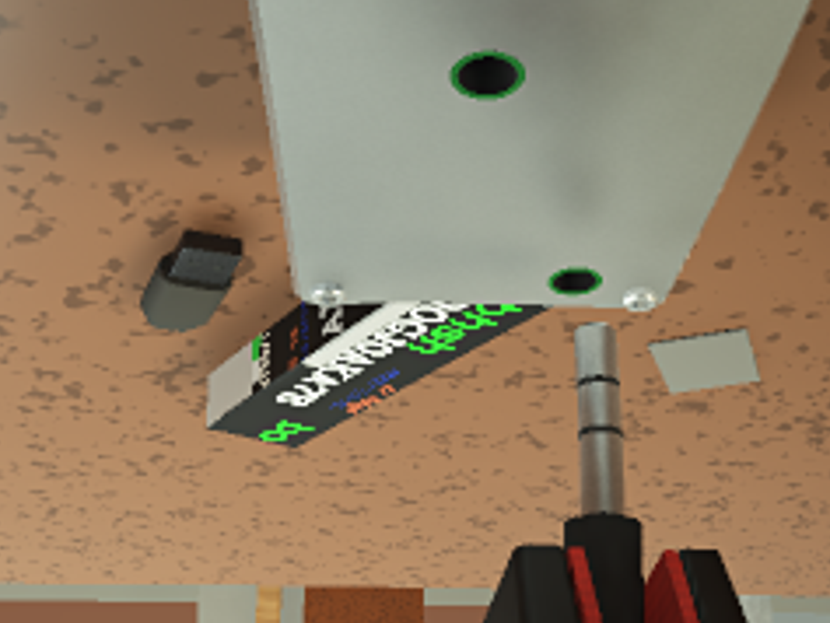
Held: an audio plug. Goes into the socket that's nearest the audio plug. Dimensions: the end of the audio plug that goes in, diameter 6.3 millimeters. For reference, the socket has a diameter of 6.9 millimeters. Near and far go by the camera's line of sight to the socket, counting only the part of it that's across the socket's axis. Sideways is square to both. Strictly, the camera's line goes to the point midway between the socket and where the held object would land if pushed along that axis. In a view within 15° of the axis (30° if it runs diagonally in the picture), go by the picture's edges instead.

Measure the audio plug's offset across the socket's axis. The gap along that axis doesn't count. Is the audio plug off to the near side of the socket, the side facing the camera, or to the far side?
near

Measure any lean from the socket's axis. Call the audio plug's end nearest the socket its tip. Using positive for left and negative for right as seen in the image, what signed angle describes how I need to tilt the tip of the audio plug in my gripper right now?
3°

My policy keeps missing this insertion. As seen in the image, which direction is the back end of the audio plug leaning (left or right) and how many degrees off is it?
Left, 3 degrees

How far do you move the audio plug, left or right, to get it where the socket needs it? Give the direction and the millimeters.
2.2 mm left
